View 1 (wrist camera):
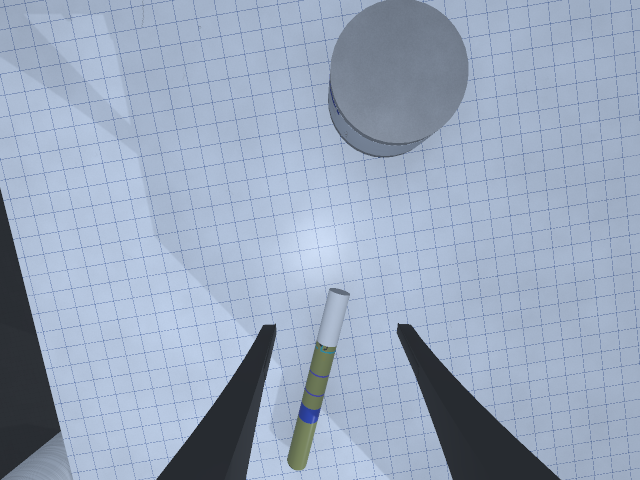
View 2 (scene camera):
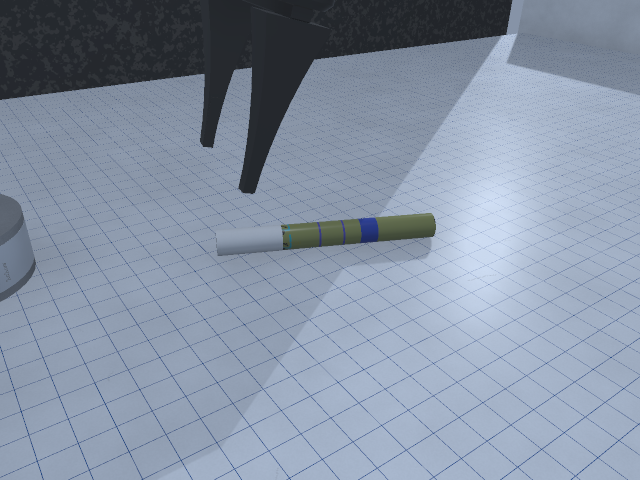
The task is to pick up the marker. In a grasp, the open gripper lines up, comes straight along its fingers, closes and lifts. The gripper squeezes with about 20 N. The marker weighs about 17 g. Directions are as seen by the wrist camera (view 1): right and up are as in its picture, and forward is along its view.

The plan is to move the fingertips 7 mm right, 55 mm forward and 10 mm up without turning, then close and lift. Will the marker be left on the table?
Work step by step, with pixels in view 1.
Open fingertips: (297, 290) and (384, 289)
Their height above the table: 4 mm
Way in: clear.
The fingers overlap it by 14 mm from their tips.
Width at the pads: 16 mm
Once gripped, the pads press on it about 10° from head-on.
Weight: about 17 g
Center of mass: (317, 377)
The pads can hold that.
Answer: No.

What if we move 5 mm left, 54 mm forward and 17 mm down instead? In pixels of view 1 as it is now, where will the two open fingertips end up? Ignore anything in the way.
(282, 325) and (369, 325)

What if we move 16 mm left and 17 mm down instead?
(247, 359) and (368, 358)
